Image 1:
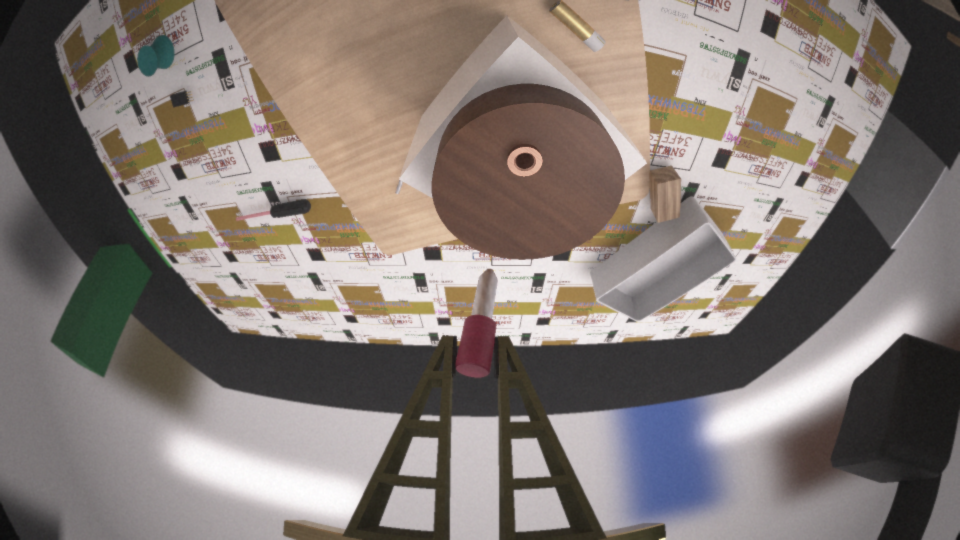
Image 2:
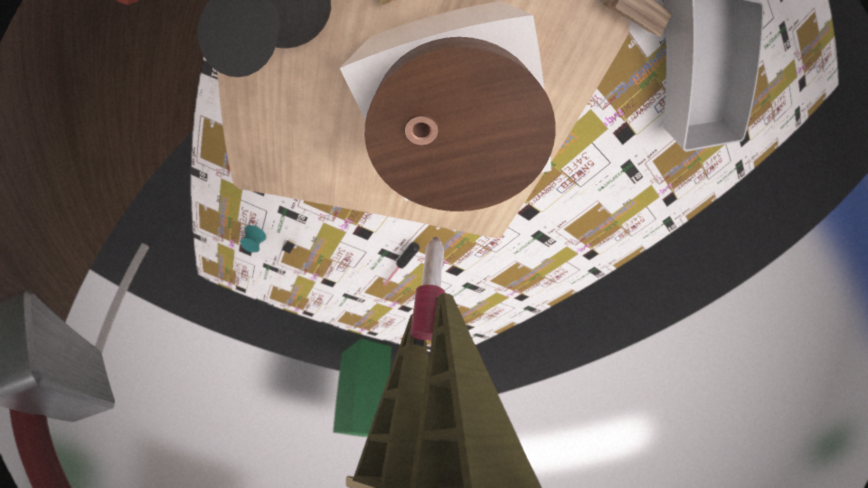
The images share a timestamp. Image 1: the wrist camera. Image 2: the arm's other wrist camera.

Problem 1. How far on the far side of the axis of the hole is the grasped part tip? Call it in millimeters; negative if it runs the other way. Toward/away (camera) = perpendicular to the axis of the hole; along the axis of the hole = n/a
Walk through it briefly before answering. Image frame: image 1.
Image 1: tip at (489, 270), hole at (524, 162)
Image 2: tip at (436, 238), hole at (421, 131)
Let g be the gap along the axis, d the offset away from image 1's camera, and s the offset to the right in image 1
s ≈ -20.9 mm
In image 1 it looks 43.9 mm out along the axis: 0.53 g + 0.84 d + 0.09 s = 43.9
In image 2 it looks 11.1 mm across the axis (right is positive): 0.93 d + 0.37 s = 11.1
Solving: g = 54.3 mm, d = 20.3 mm
So: 20.3
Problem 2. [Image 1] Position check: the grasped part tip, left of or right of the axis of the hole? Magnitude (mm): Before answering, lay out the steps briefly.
Tip at (489, 270), hole at (524, 162)
Gap along the axis ≈ 54.1 mm
Pushed straight in, it lands at (488, 195)
Its miss has a component of 39.1 px left
Scale that way ≈ 1.87 px/mm
Offset = 39.1 / 1.87 = 20.9 mm
So: 20.9 mm left
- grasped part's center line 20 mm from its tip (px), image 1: (483, 308)
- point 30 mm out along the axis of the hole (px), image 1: (531, 197)
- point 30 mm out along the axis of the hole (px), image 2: (418, 161)
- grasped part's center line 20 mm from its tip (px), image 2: (432, 276)
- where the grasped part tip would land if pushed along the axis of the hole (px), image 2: (436, 171)
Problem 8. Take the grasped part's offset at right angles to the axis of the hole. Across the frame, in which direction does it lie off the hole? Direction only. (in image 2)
right
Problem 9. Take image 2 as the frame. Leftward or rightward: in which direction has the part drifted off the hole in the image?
Rightward
